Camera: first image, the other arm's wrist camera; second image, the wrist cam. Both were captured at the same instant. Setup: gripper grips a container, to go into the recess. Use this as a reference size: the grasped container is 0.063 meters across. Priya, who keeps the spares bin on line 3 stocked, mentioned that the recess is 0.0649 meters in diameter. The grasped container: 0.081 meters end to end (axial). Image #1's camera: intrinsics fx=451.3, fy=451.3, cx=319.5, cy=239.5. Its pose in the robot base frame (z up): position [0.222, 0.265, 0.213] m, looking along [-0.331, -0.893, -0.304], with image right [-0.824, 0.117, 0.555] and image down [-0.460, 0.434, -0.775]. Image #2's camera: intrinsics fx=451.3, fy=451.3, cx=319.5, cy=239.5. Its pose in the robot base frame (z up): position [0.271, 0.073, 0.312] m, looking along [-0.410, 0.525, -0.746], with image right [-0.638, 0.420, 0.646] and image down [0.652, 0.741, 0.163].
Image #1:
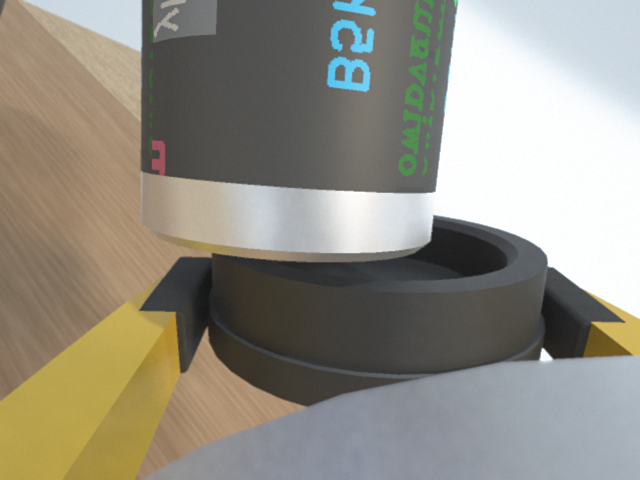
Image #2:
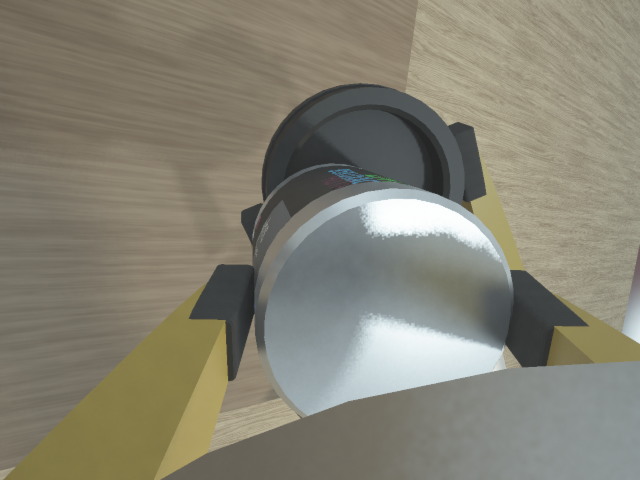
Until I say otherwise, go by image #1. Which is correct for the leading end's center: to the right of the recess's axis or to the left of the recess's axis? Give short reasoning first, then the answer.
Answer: Leading end at x=288, y=232, recess at x=373, y=236
Gap along the axis ≈ 3.1 mm
Pushed straight in, it lands at x=288, y=245
Its miss has a component of 84.1 px to the left
Scale that way ≈ 4.11 px/mm
Offset = 84.1 / 4.11 = 20.5 mm
=> left
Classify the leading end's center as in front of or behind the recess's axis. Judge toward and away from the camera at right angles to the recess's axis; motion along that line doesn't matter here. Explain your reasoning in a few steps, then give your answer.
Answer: Image #1: leading end at x=288, y=232, recess at x=373, y=236
Image #2: leading end at x=331, y=242, recess at x=368, y=193
Let g be the gap along the axis, d the offset away from image #1's camera, and s the offset to the right in image #1
s ≈ -20.5 mm
In image #1 it looks -0.3 mm out along the axis: 0.97 g + 0.23 d + 0.02 s = -0.3
In image #2 it looks 2.1 mm out along the axis: 0.33 g - 0.82 d + 0.47 s = 2.1
Solving: g = 3.2 mm, d = -13.0 mm
=> in front
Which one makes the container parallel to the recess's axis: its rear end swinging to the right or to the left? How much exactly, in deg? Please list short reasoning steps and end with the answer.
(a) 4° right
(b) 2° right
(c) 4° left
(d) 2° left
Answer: Leading end at x=288, y=232
30 mm back along its center line: x=297, y=96
If it were straight, that would be at x=290, y=95
The difference has a component of 5.3 px to the right
At about 4.64 px/mm, that's 5.3 / 4.64 = 1.1 mm
Its rear end leans asin(1.1 / 30) = 2° that way, so its leading end points to the left
=> d
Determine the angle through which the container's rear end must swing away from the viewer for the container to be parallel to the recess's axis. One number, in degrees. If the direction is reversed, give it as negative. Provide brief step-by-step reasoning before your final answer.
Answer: If it were straight, the container would be seen about 77° from end-on
It's seen about 81° from end-on
Its rear end leans 81 - 77 = 4° away from the viewer, so its leading end points toward the viewer
=> -4
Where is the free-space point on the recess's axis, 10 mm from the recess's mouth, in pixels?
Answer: x=375, y=197
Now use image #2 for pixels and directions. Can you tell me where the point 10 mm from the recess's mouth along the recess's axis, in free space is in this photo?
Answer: x=374, y=199
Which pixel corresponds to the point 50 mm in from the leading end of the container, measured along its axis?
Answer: x=360, y=282
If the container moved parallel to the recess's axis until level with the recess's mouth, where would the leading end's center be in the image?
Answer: x=329, y=239
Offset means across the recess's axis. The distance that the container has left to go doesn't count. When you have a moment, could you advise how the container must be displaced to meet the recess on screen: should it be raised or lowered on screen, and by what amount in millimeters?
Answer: Raised, 18.6 mm
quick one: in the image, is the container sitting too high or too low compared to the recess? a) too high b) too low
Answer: b
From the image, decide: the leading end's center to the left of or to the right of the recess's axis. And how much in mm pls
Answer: left, 15.5 mm
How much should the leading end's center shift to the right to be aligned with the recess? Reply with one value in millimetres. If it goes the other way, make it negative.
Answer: 15.5
